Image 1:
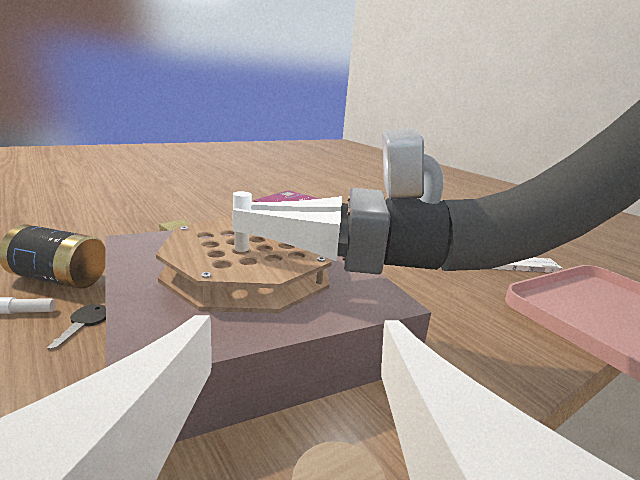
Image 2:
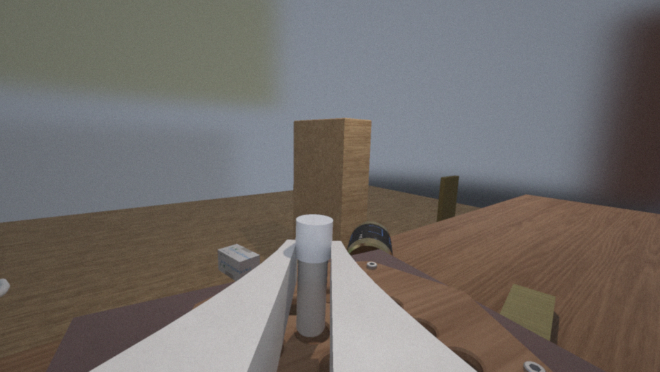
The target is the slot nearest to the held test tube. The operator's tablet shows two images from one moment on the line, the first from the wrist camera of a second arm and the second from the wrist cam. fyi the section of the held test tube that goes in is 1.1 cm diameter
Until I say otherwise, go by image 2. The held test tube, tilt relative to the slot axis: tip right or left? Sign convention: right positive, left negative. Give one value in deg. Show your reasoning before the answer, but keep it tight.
Tip at x=310, y=328
30 mm back along its center line: x=313, y=254
If it were straight, that would be at x=311, y=254
The difference has a component of 1.6 px right
At about 2.73 px/mm, that's 1.6 / 2.73 = 0.6 mm
Its back end leans asin(0.6 / 30) = 1° that way, so its tip points left
=> -1

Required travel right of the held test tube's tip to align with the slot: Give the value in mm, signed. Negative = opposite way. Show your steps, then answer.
Tip at x=310, y=328, slot at x=313, y=330
Gap along the axis ≈ 1.5 mm
Pushed straight in, it lands at x=310, y=331
Its miss has a component of 2.8 px left
Scale that way ≈ 2.59 px/mm
Offset = 2.8 / 2.59 = 1.1 mm
=> +1.1
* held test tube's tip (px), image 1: x=241, y=249
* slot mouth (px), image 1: x=241, y=250
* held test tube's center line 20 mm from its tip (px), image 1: x=241, y=224
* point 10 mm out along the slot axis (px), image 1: x=241, y=238
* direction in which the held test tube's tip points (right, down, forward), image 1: [-0.08, 0.93, 0.36]
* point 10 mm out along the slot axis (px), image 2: x=313, y=307
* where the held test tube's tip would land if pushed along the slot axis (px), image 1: x=241, y=251
